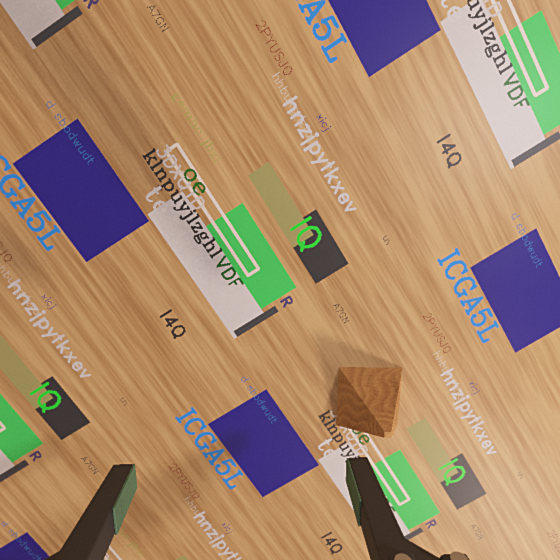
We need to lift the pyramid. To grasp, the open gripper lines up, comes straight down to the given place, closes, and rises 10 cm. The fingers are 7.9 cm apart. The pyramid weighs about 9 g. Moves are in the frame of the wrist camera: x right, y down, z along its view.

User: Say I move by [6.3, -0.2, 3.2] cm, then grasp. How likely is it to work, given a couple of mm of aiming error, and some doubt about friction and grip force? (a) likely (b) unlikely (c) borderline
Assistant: c

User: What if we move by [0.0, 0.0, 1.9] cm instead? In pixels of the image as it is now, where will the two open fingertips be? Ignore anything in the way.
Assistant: [151, 454] and [339, 449]

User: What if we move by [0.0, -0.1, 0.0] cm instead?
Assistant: [136, 472] and [345, 466]

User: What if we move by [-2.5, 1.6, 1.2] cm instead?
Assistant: [84, 502] and [280, 496]

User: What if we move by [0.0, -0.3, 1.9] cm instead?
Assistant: [151, 449] and [339, 443]

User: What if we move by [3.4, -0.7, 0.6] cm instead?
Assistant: [228, 451] and [428, 445]

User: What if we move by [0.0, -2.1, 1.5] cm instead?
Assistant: [148, 408] and [340, 403]

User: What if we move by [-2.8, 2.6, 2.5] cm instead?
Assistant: [91, 509] and [272, 503]
